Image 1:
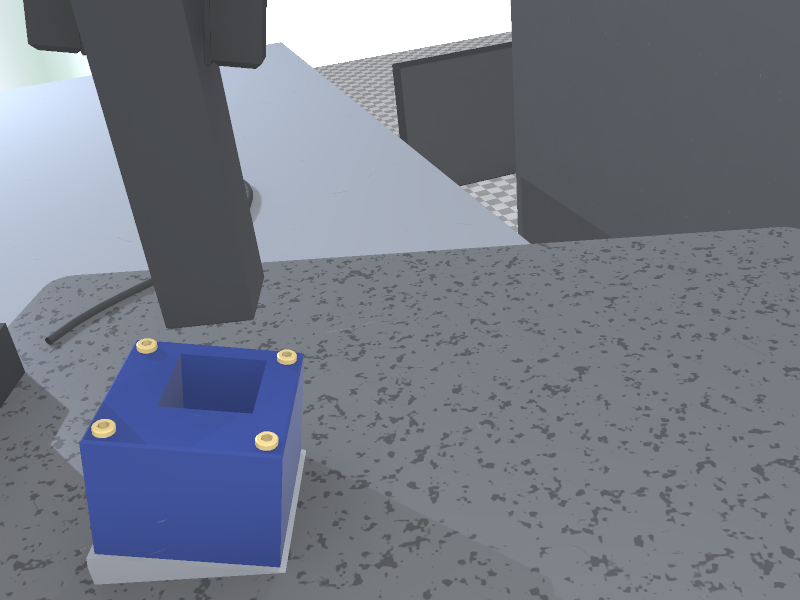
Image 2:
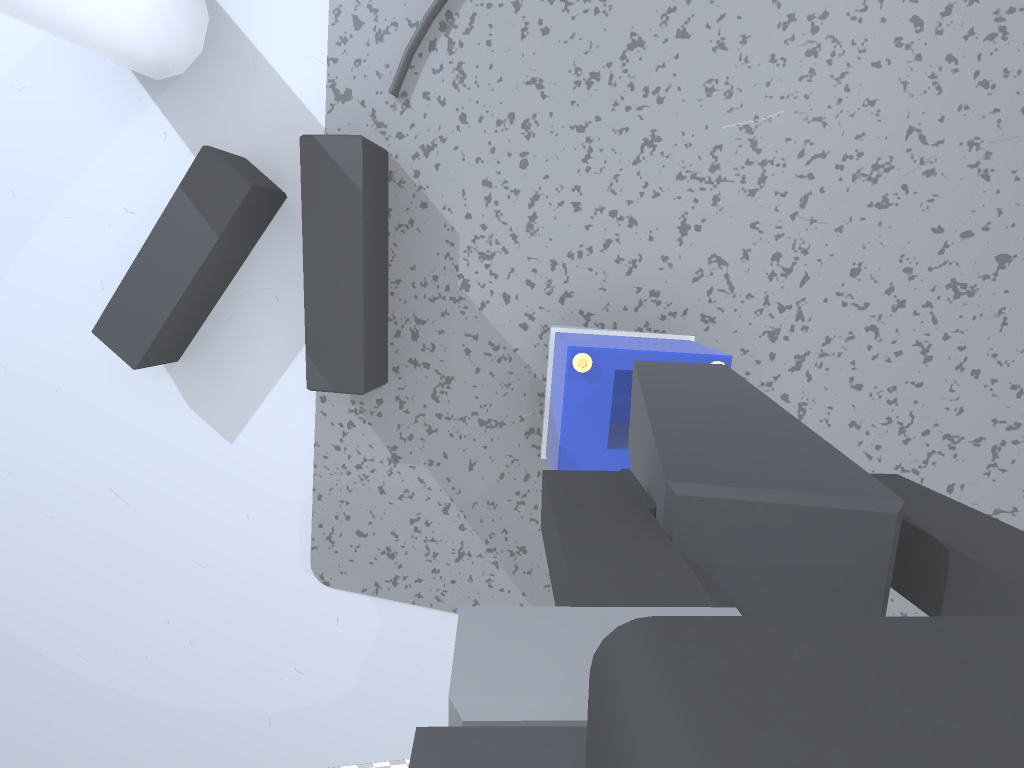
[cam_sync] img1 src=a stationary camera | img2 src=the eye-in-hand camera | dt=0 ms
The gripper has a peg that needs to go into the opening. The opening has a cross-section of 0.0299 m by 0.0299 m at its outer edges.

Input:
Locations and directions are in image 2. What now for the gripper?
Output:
Tilt the peg's back end 11.1° right, pivoting on its tip. Turn it 2.5° clockwise, as seen from its back end. Move the peg 8.8 mm down in the image. Then push it straight in.
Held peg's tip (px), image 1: (218, 304)
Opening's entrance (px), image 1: (214, 382)
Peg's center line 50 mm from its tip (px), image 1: (181, 157)
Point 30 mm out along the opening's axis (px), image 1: (212, 303)
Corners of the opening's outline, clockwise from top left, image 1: (180, 353), (267, 360), (252, 413), (157, 406)
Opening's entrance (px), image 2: (651, 412)
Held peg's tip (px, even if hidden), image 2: (675, 404)
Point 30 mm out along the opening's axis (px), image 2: (677, 436)
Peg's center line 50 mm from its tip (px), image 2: (699, 453)
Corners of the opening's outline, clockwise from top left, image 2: (615, 369), (697, 374), (687, 453), (606, 449)
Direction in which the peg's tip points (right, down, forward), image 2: [0.18, -0.19, 0.97]
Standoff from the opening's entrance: 24.6 mm
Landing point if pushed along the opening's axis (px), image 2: (654, 388)
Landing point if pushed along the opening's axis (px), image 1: (219, 367)
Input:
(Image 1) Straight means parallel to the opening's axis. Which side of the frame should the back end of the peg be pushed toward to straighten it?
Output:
Right
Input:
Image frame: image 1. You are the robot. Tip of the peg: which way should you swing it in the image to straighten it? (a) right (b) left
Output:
b
